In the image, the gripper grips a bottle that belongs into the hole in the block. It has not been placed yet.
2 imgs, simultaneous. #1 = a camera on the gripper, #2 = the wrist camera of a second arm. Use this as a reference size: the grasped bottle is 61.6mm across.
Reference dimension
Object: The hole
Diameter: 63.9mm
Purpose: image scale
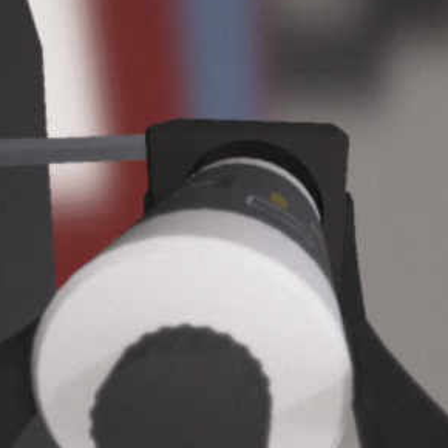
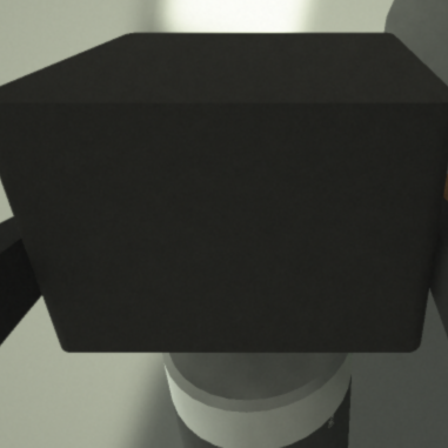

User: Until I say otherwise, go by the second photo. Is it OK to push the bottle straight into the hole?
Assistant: No. Shift the bottle 3.7 mm farther from the camera. Then slide it straight in.
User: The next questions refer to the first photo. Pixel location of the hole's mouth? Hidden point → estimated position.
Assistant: [250, 216]
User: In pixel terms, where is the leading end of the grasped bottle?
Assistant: [244, 237]
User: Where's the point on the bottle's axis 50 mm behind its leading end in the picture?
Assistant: [232, 274]
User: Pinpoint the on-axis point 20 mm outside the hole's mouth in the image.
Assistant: [247, 227]
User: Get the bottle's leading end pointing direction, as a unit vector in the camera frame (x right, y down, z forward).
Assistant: [0.00, -0.38, 0.92]
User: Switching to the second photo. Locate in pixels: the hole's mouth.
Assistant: [253, 256]
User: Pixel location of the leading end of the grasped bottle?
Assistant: [259, 318]
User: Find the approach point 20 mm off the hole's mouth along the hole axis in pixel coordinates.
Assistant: [257, 305]
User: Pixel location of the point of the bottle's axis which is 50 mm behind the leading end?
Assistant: [267, 416]
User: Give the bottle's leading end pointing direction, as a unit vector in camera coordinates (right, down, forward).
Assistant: [-0.01, -0.90, -0.44]
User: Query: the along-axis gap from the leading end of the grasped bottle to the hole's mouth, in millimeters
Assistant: 22.2 mm
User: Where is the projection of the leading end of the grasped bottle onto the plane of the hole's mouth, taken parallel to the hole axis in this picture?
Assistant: [255, 264]
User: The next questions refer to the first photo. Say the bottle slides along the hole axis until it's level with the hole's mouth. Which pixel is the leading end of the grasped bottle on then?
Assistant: [248, 224]
